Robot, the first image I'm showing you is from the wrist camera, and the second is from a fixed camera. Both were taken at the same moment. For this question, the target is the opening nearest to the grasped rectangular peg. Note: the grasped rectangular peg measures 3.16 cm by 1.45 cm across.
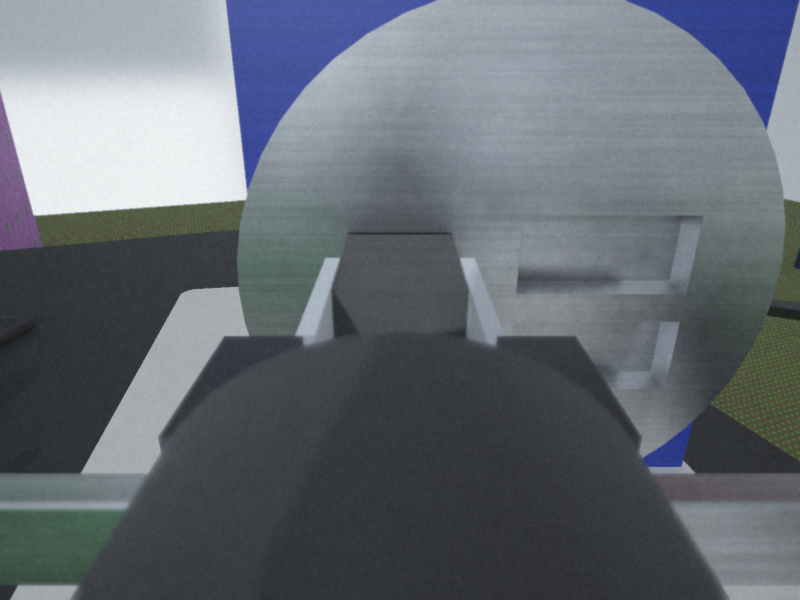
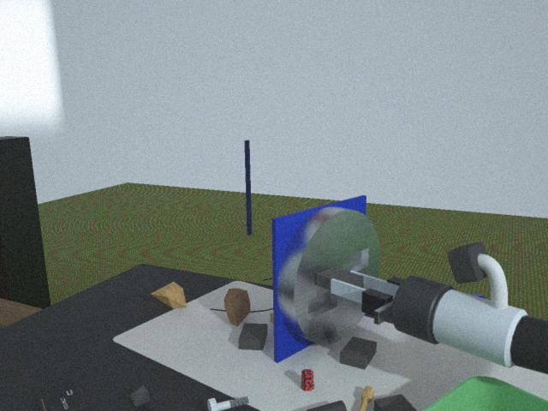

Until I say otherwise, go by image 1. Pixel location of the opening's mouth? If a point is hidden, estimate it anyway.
(400, 255)
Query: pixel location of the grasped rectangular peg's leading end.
(399, 257)
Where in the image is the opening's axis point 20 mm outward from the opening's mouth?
(400, 278)
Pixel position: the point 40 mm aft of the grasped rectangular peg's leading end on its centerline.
(400, 309)
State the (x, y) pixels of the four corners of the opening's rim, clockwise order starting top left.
(347, 232), (452, 232), (450, 278), (349, 278)
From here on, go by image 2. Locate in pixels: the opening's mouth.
(323, 275)
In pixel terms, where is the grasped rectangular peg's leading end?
(324, 276)
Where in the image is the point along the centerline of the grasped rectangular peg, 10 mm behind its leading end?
(331, 278)
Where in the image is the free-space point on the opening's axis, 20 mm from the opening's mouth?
(336, 280)
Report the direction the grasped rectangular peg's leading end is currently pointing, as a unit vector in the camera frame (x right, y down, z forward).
[-0.70, -0.15, 0.70]
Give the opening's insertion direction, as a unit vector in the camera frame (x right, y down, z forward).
[-0.70, -0.15, 0.70]
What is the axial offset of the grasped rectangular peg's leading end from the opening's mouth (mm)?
2 mm
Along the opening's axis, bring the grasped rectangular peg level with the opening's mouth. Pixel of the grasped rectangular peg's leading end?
(323, 275)
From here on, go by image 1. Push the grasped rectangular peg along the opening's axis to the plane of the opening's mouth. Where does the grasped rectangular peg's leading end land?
(399, 255)
